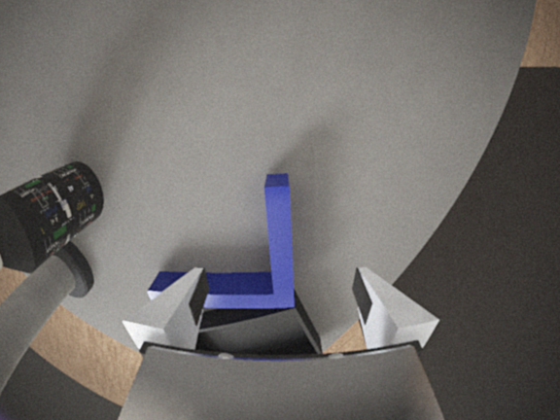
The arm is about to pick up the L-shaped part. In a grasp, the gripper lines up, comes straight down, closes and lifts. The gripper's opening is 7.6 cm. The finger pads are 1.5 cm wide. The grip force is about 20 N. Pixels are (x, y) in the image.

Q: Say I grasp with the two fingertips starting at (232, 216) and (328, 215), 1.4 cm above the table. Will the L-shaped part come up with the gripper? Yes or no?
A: Yes
